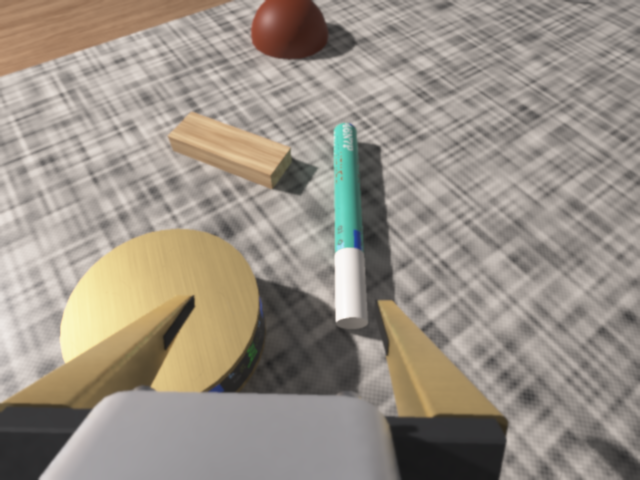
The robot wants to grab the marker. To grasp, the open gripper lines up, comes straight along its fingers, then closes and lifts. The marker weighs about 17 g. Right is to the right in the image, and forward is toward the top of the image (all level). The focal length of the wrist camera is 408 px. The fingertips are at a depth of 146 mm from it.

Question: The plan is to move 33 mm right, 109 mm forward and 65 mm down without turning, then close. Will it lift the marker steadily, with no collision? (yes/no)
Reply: yes

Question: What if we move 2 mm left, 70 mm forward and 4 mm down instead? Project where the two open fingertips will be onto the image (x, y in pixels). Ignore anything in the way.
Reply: [217, 163] and [356, 167]

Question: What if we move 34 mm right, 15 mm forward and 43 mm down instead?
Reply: [294, 310] and [431, 313]

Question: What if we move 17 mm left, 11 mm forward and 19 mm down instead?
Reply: [167, 294] and [324, 298]

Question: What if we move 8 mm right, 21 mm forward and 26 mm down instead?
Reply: [234, 282] and [380, 286]

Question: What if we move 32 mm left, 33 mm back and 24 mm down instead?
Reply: [105, 413] and [283, 417]

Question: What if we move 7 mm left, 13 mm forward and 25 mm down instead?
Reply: [197, 296] and [348, 300]

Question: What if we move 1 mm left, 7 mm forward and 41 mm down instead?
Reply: [216, 324] and [358, 327]
